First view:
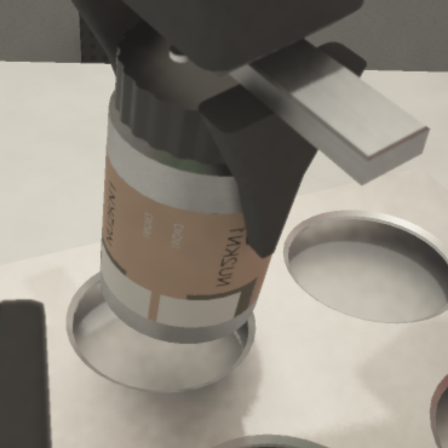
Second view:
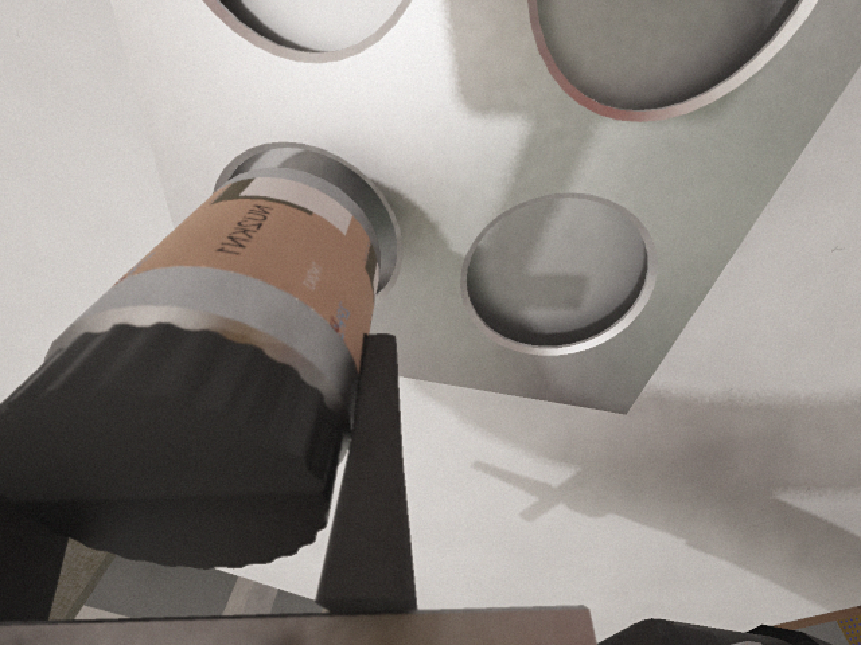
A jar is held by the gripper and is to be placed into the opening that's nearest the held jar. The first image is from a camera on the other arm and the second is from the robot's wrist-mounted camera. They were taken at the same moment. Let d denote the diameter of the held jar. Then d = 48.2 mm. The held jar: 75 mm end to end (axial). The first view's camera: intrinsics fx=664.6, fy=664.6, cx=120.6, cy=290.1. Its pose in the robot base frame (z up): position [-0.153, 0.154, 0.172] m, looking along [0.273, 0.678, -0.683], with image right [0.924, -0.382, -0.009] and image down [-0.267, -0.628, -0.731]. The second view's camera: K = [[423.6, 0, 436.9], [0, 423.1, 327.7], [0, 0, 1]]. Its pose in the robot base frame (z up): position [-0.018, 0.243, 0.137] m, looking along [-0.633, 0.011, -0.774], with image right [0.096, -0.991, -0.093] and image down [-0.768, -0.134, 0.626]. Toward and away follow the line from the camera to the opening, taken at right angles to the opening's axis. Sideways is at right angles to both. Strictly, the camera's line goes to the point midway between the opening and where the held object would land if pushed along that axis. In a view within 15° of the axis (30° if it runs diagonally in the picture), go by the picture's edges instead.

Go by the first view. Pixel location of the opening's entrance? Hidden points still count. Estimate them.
(160, 317)
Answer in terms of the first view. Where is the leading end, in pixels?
(178, 285)
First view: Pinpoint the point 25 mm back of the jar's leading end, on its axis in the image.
(189, 224)
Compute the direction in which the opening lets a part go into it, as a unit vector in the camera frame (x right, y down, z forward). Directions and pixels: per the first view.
[0.01, 0.73, 0.68]
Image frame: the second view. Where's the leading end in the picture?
(296, 252)
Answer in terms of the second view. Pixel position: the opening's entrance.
(307, 242)
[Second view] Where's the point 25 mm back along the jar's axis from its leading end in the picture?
(270, 301)
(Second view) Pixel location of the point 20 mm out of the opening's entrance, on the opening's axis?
(284, 276)
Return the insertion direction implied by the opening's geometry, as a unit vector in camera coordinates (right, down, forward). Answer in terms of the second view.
[0.09, -0.63, 0.77]
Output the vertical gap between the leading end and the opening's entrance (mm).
14.1 mm
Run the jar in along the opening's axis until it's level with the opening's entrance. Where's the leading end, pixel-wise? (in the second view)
(312, 229)
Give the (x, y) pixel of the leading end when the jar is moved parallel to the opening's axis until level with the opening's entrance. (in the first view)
(175, 317)
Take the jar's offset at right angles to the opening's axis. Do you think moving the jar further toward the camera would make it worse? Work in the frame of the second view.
Yes
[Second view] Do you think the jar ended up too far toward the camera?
Yes
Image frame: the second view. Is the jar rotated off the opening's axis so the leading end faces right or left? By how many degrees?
left, 4°
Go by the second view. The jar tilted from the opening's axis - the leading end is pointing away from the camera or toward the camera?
away
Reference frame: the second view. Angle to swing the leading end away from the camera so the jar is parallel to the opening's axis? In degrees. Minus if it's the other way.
-5
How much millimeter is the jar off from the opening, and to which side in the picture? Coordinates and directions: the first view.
5.0 mm to the right
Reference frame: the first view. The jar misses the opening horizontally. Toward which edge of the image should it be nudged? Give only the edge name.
left
